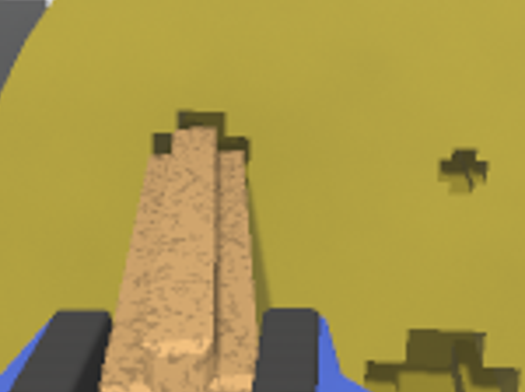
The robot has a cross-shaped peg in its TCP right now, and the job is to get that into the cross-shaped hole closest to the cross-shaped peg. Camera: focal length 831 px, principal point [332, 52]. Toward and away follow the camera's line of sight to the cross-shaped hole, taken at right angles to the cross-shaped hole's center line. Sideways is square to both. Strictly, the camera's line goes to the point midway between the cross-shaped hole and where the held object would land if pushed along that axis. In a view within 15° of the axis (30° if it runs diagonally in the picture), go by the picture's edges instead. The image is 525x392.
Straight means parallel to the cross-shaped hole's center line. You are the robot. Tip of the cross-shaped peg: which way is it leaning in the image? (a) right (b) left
b
